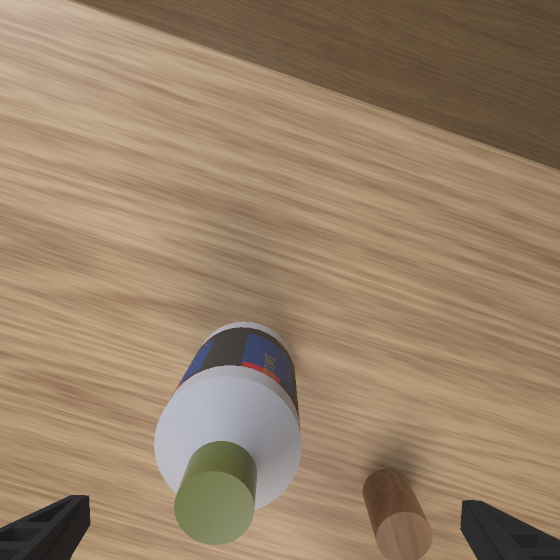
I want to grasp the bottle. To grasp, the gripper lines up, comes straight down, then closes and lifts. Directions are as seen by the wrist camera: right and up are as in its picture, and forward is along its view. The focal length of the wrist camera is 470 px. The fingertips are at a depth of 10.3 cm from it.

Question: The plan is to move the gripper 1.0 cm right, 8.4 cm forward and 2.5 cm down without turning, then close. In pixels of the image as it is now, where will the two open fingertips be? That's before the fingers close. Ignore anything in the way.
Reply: (199, 470) and (404, 473)

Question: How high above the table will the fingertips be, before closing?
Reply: 12.1 cm

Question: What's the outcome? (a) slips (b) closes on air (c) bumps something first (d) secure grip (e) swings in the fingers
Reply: c

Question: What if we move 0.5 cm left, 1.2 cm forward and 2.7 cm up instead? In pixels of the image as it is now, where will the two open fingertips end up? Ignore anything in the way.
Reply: (90, 376) and (422, 381)
